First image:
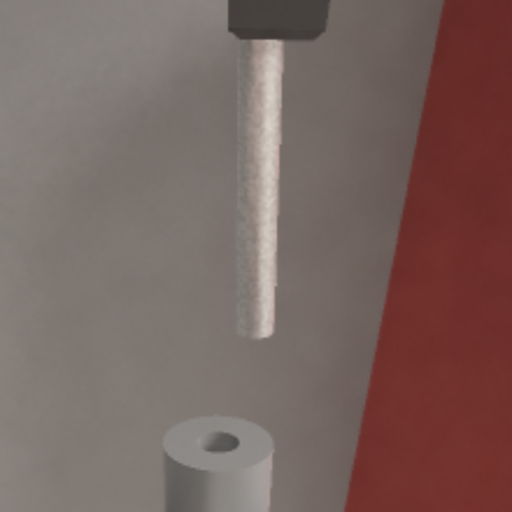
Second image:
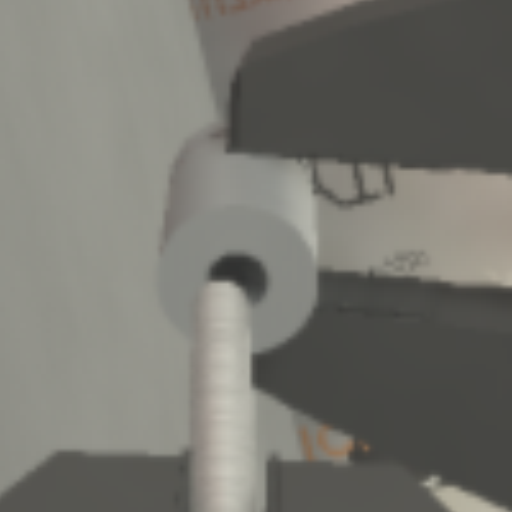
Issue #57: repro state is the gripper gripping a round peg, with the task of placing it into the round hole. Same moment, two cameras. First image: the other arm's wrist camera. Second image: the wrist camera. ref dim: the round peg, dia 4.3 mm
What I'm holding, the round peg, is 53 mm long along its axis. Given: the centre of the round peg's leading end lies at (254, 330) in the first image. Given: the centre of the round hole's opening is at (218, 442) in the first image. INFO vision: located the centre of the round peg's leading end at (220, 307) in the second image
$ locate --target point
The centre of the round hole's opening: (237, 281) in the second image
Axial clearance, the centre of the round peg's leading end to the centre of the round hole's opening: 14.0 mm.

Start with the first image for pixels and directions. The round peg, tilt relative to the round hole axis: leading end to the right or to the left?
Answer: Right
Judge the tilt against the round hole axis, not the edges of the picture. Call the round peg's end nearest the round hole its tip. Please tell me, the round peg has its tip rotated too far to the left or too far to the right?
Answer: Too far to the right.
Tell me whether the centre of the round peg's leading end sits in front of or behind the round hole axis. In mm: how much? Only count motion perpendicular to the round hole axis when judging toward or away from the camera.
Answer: 1.3 mm behind
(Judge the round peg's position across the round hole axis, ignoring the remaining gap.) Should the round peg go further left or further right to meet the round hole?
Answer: left
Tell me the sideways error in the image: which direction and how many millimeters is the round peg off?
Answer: Right, 3.9 mm
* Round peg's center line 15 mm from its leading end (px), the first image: (257, 195)
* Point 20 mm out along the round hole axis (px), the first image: (221, 282)
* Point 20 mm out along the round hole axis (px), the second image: (232, 389)
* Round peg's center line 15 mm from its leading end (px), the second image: (221, 403)
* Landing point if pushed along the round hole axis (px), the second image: (224, 237)
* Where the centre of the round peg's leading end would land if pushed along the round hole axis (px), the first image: (249, 438)
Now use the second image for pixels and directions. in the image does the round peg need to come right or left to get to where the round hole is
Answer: right
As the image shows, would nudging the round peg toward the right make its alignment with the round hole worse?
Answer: No
